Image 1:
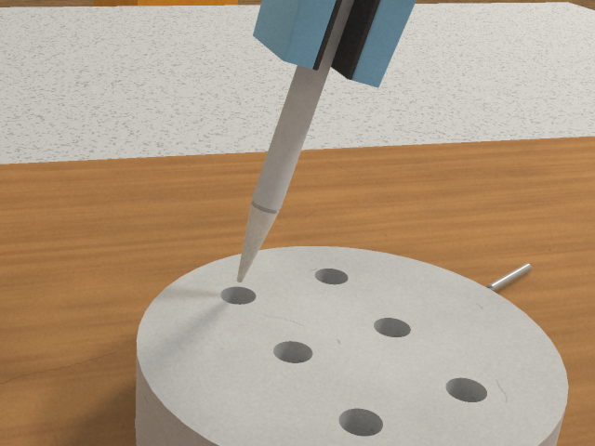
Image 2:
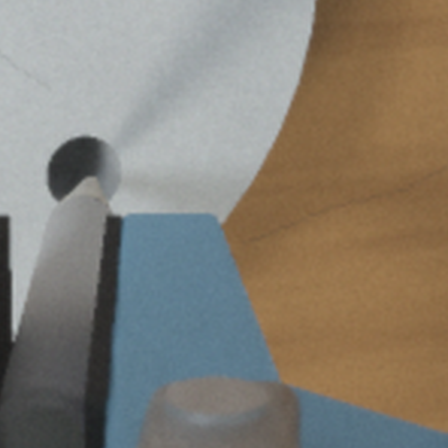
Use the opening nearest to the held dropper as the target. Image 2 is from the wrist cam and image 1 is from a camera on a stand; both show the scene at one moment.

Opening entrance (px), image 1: (238, 295)
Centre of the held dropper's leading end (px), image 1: (239, 281)
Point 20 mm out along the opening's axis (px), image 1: (243, 220)
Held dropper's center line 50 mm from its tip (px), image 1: (307, 85)
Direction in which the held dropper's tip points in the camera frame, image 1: [-0.32, 0.90, 0.30]
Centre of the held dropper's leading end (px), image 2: (90, 182)
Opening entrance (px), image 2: (84, 174)
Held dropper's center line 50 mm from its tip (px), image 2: (64, 330)
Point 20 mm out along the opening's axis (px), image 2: (127, 216)
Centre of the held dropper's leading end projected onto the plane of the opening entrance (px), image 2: (83, 175)
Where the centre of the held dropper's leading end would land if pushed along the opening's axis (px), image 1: (238, 295)

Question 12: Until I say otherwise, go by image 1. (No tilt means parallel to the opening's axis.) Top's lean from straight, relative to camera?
5° away from the camera.

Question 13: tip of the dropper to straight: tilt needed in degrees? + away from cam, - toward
+5°

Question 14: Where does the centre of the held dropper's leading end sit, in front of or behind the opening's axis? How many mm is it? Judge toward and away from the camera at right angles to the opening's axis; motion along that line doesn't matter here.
Behind, 0.1 mm

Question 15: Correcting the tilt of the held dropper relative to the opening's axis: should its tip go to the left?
No

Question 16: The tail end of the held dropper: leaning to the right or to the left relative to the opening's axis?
Right
